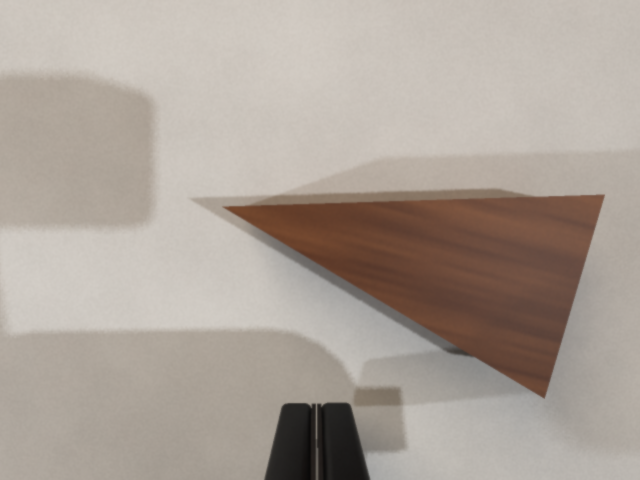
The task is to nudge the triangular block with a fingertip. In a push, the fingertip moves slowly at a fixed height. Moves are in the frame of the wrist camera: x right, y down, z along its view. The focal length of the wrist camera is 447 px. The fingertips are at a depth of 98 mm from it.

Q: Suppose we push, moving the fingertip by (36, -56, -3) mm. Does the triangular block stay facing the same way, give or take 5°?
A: No.
